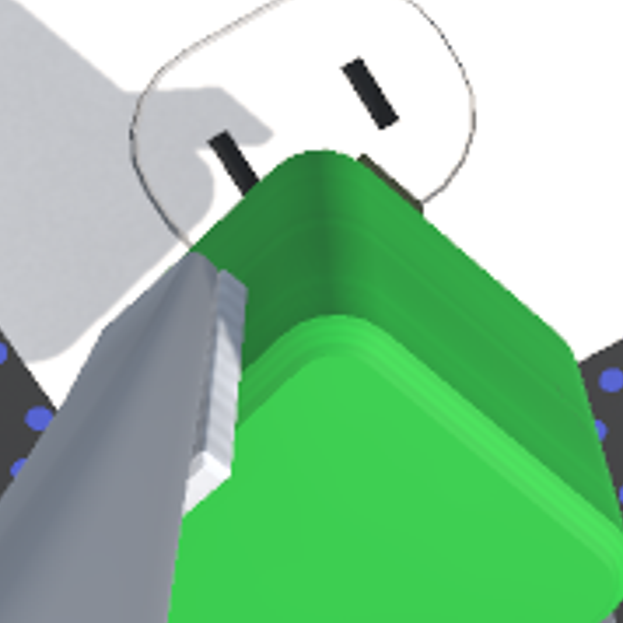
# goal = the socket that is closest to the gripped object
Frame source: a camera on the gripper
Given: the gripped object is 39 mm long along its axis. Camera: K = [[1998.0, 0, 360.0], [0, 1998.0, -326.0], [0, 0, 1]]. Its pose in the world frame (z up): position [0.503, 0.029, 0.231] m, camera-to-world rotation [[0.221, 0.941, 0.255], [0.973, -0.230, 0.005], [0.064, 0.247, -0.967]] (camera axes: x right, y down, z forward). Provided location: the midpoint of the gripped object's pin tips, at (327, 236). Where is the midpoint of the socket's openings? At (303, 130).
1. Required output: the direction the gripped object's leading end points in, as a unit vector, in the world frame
[0.00, 0.00, -1.00]

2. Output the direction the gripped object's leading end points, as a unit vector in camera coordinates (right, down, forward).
[-0.06, -0.25, 0.97]

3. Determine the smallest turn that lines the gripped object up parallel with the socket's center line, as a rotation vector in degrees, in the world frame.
[0, 0, 0]

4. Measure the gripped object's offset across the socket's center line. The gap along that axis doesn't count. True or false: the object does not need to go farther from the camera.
True

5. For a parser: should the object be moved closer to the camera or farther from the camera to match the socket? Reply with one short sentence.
It should be moved closer to the camera.

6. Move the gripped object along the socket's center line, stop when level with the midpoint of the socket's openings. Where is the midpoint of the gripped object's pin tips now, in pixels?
(320, 158)

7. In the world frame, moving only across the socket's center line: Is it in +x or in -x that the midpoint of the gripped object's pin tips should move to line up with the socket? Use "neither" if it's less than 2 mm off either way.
-x

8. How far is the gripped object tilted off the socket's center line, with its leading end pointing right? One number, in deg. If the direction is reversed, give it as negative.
0

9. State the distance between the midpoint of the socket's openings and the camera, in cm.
17.0 cm

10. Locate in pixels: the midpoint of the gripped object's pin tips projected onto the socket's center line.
(309, 207)

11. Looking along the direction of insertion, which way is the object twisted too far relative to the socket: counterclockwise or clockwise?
counterclockwise

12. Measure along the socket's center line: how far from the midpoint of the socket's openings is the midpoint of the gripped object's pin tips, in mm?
12.5 mm

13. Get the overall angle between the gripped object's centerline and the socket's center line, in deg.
0 deg
